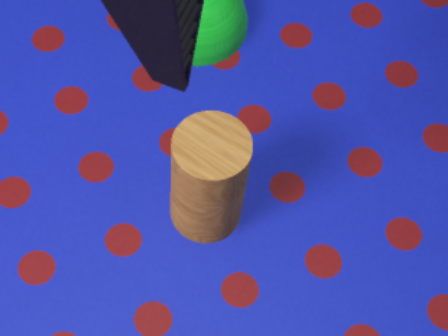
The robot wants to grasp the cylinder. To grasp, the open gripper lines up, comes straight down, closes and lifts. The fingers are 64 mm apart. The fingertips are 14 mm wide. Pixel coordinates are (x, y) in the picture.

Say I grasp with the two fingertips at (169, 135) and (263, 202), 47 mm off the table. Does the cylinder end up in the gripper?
Yes
